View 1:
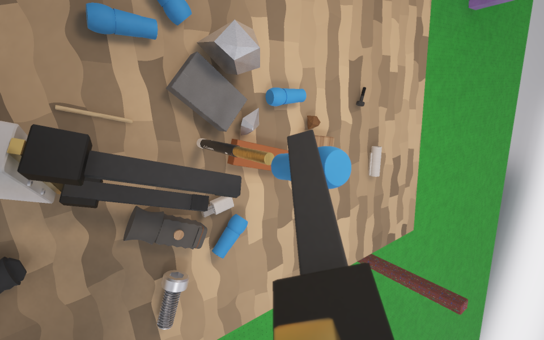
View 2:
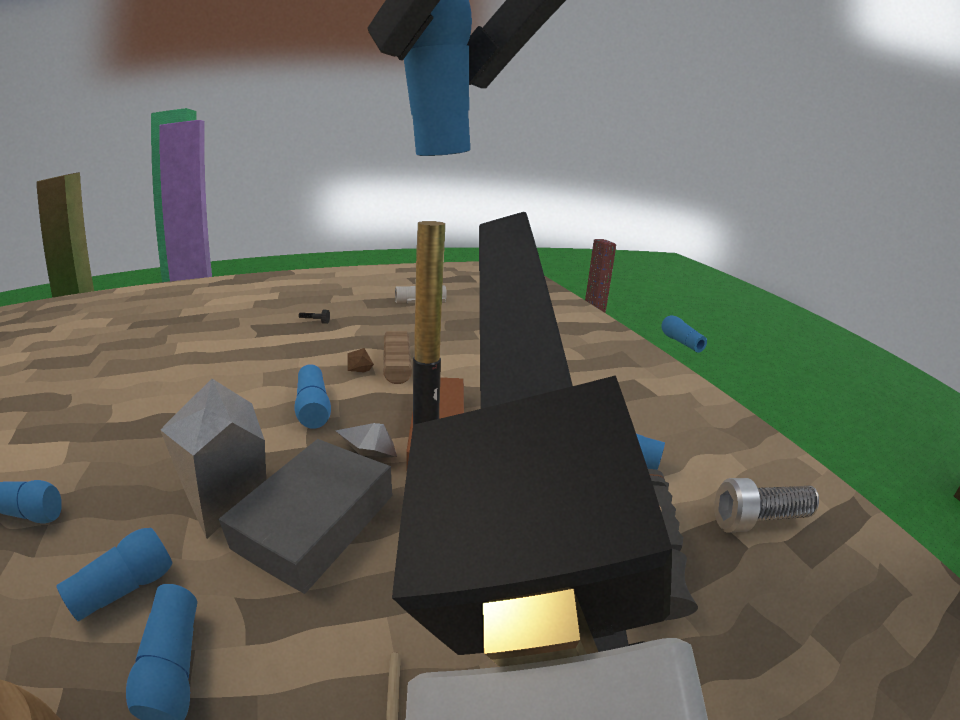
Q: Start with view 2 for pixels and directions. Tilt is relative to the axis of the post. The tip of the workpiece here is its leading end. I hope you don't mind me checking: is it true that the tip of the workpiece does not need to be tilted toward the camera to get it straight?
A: No
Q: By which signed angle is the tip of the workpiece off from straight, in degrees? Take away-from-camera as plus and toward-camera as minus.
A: +6°
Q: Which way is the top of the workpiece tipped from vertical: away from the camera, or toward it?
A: toward
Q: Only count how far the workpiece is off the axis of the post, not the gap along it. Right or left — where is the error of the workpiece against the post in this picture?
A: Right
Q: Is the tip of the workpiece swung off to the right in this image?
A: Yes.
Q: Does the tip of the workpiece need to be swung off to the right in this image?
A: No.
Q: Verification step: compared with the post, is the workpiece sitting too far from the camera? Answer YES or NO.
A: NO
